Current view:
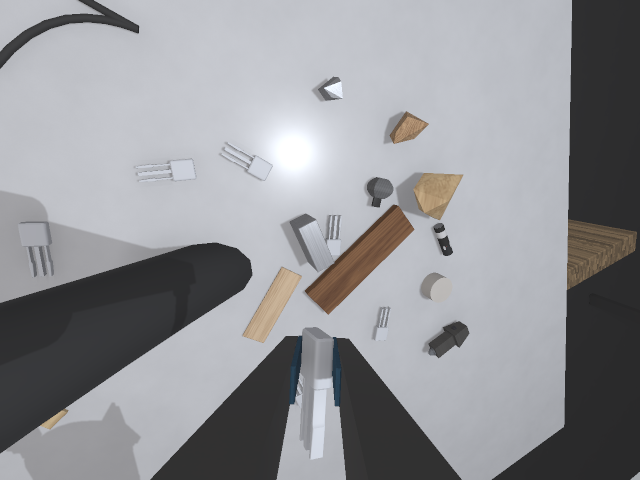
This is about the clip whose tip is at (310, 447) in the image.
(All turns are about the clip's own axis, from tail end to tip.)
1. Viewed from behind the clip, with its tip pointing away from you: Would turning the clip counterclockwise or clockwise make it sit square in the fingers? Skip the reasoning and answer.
Clockwise
